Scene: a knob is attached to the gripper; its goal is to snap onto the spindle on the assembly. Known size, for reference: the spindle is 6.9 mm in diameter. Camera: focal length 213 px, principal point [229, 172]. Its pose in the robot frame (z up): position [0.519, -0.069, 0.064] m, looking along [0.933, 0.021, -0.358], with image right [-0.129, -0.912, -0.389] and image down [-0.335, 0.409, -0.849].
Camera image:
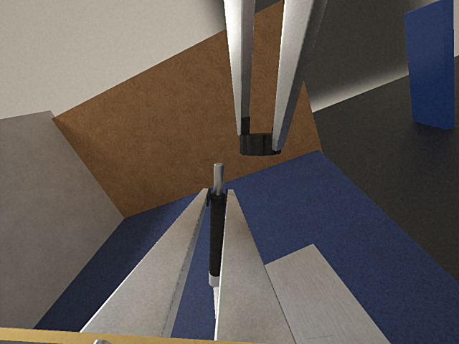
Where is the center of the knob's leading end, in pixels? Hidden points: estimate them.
[260, 153]
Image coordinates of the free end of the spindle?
[218, 163]
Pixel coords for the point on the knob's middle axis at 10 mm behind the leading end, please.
[260, 139]
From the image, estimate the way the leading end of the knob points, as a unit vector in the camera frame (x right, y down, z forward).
[0.04, 0.97, 0.22]
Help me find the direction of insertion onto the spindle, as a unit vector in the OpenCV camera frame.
[-0.04, 0.94, 0.32]
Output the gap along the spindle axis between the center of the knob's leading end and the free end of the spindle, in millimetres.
6
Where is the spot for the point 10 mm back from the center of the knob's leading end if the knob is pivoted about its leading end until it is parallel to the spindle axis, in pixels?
[261, 139]
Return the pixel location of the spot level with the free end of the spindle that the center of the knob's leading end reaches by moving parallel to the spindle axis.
[259, 161]
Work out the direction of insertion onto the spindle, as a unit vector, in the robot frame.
[-0.01, 0.43, -0.90]
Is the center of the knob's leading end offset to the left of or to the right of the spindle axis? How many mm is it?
29 mm right
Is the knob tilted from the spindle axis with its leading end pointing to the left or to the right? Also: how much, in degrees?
5° right
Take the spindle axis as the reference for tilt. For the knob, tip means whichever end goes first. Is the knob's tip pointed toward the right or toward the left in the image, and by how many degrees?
Toward the right, 5°
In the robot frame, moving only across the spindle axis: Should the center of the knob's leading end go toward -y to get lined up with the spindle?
No
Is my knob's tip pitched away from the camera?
No.
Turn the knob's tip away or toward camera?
away
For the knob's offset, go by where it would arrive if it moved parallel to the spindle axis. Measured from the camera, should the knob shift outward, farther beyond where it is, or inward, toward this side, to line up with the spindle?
Inward
